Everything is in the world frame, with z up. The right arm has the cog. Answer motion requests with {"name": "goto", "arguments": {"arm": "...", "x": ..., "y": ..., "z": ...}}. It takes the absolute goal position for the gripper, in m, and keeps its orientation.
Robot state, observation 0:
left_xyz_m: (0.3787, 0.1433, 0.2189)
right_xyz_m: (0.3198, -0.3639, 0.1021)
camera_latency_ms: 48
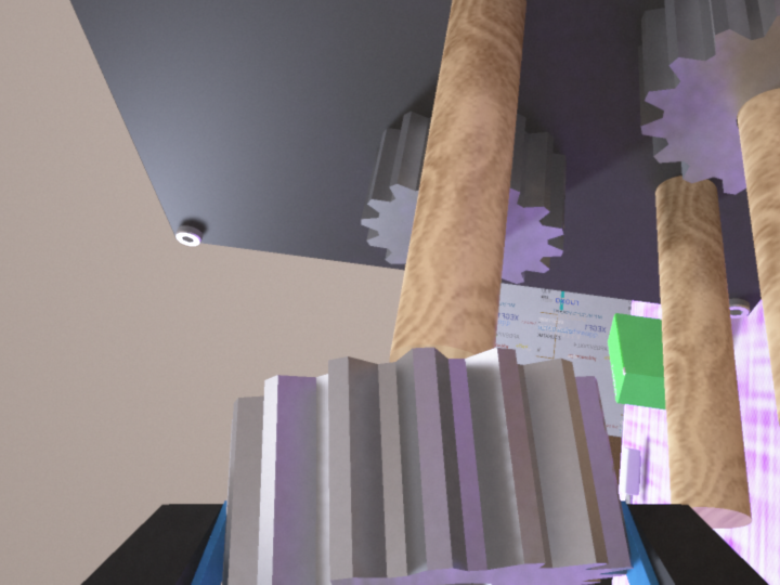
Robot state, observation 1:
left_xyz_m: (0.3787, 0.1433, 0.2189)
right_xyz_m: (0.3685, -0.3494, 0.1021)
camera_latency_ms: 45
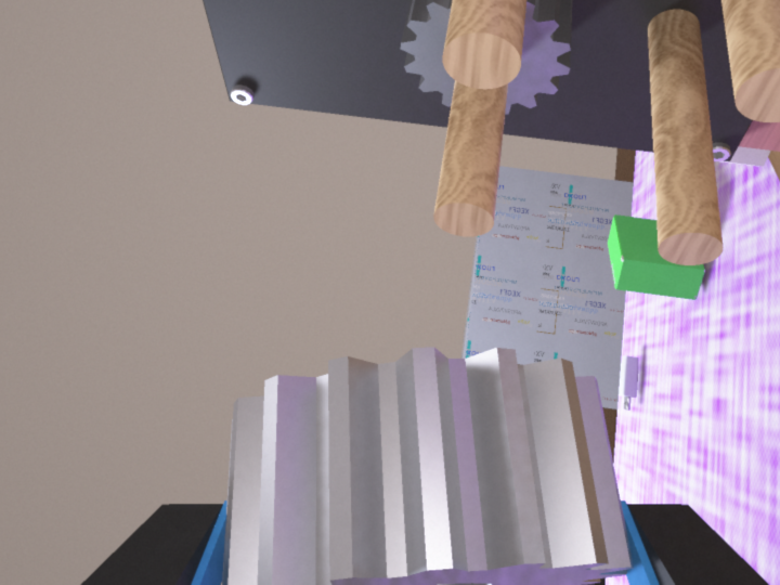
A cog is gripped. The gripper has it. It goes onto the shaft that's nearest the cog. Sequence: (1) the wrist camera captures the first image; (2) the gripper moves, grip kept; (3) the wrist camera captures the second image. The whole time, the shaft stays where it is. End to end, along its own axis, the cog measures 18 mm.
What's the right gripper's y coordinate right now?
-0.3494 m
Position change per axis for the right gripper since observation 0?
(0.0487, 0.0145, 0.0000)
